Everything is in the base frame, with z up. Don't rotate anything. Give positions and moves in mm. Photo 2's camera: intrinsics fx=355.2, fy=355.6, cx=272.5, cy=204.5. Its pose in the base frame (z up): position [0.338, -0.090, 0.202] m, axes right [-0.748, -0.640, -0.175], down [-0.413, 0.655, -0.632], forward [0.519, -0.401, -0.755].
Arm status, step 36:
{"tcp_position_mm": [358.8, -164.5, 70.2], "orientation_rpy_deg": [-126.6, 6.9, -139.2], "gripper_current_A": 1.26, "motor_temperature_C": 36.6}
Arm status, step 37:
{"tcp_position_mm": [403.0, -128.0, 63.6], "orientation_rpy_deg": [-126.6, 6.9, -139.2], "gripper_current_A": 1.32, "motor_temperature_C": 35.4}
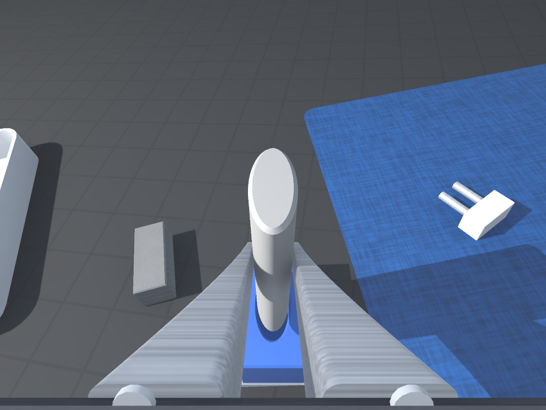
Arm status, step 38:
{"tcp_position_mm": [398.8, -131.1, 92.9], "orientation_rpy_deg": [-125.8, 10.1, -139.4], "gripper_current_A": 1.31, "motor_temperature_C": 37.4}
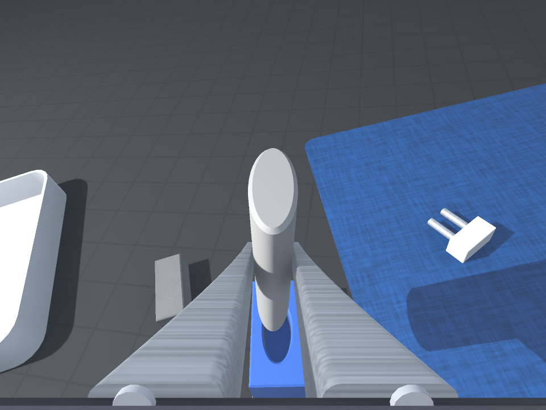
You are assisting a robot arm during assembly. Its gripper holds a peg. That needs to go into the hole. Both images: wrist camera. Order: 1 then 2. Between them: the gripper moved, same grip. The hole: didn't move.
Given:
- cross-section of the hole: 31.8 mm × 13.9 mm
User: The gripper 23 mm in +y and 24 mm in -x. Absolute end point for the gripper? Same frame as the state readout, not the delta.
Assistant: [374.8, -108.1, 92.9]
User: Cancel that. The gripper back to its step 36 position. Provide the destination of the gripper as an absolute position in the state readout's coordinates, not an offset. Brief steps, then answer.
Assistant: Now at [398.8, -131.1, 92.9]
Move by [-40.0, -33.4, -22.7]
x: 398.8 - 40.0 = 358.8
y: -131.1 - 33.4 = -164.5
z: 92.9 - 22.7 = 70.2
=> [358.8, -164.5, 70.2]
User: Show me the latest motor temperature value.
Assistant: 37.4 C
